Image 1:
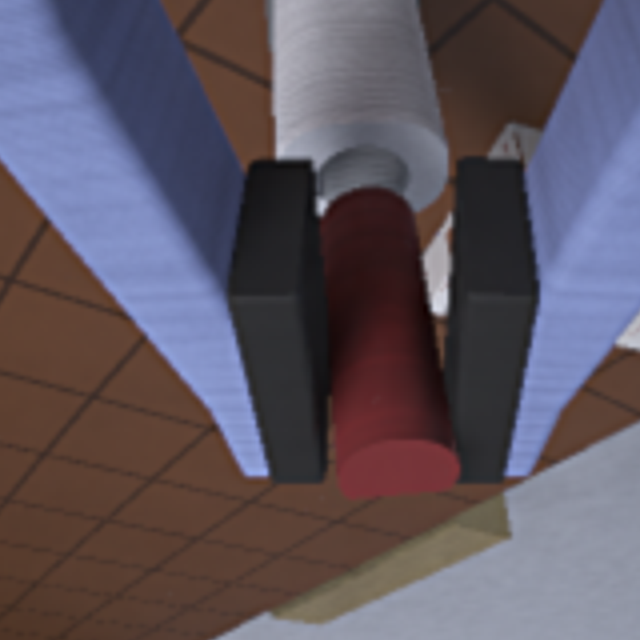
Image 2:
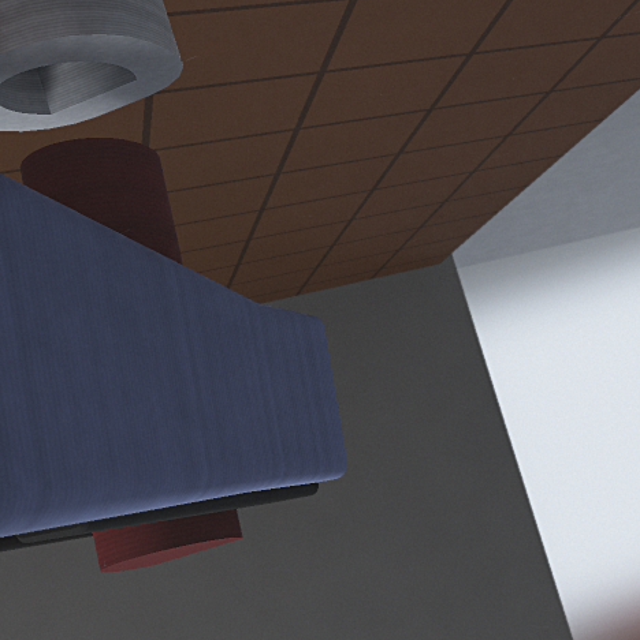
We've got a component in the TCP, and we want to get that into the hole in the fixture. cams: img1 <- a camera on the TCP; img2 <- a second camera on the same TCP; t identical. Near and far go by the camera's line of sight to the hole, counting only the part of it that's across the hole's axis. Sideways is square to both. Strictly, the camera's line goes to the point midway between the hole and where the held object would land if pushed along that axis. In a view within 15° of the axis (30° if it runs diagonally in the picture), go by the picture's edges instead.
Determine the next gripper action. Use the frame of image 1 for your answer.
Swing the component's back end 9° away from the camera, pivoting on its tip. Turn it 2° clockwise, as seen from its back end. Then push it straight in.
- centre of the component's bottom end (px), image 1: [367, 223]
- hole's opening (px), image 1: [362, 180]
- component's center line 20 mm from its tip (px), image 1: [378, 309]
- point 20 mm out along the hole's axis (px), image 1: [372, 270]
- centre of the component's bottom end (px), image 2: [92, 166]
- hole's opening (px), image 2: [67, 89]
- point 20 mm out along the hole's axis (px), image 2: [116, 242]
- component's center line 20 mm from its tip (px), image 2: [124, 317]
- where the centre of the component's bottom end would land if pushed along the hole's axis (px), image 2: [67, 89]
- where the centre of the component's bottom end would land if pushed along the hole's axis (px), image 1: [362, 180]
